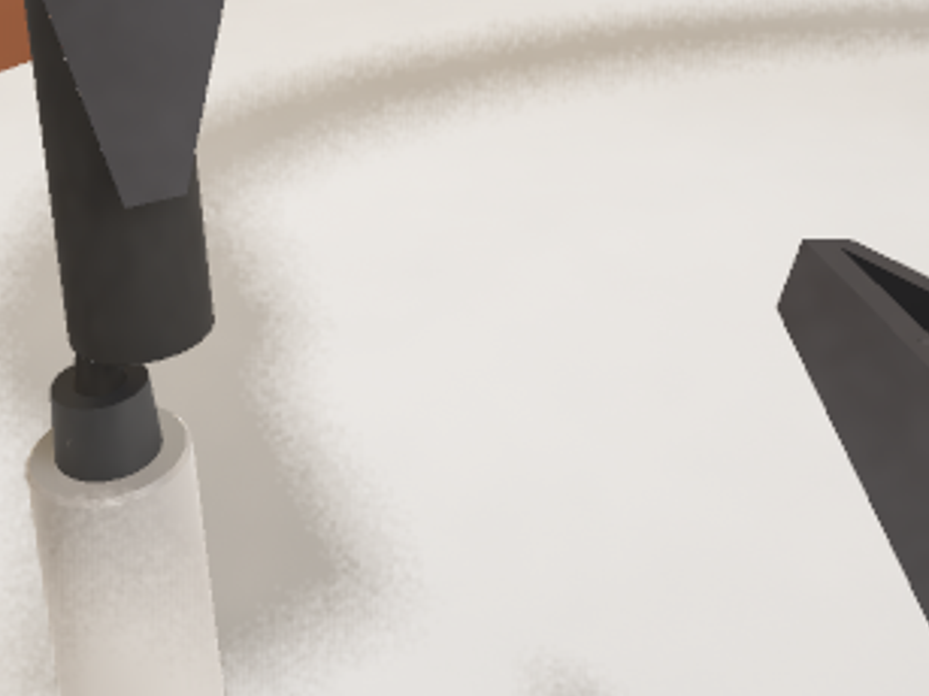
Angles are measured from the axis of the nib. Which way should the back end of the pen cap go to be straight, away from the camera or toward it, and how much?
Toward the camera, 2.3 degrees.
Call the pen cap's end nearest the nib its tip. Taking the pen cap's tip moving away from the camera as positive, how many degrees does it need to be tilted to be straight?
2.3°
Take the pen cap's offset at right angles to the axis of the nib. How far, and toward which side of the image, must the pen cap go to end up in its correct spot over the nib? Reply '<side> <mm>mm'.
left 5mm
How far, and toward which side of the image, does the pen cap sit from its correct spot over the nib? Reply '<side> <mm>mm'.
right 5mm
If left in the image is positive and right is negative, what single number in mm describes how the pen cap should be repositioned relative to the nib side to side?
+5 mm
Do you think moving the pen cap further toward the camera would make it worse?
Yes
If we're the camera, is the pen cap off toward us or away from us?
toward us
